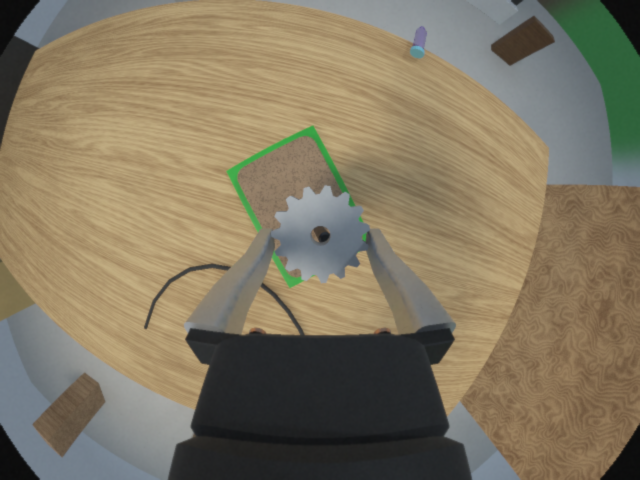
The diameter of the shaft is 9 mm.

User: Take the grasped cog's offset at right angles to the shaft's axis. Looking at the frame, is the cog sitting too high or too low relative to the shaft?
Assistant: Too high
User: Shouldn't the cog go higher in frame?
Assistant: No
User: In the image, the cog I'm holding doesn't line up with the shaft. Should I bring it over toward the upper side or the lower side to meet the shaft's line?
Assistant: lower
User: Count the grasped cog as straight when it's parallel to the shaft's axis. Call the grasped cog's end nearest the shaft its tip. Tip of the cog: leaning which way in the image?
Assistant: Right
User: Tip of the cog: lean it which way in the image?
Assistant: Left
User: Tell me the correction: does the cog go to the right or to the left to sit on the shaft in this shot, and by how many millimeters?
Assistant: To the right, 4.1 millimeters
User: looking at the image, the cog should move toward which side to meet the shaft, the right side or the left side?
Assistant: the right side
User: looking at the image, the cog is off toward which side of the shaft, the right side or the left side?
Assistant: the left side
